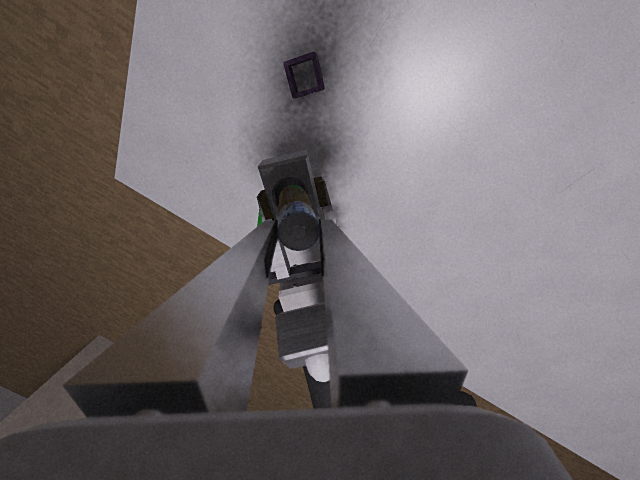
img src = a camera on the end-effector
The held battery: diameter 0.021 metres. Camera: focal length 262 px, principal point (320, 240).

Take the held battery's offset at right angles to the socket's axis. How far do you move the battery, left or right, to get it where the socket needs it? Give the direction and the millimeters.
2.6 mm left

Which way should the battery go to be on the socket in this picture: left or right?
left

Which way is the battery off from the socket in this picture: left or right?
right

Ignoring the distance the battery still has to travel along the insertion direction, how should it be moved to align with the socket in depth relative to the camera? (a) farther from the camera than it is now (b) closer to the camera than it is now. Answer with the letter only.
b

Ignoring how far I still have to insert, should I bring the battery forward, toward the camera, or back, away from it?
I should bring it forward.

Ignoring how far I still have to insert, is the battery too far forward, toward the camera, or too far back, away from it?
It's too far back.

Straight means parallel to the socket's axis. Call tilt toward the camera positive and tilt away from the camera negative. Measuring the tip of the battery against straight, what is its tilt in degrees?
-4°

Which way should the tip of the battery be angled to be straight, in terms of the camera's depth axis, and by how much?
Toward the camera, 4°

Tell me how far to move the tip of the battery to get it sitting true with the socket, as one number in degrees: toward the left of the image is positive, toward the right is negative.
-3°

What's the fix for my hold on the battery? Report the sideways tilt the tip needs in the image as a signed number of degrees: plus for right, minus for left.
3°

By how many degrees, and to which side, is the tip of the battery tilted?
3° to the left
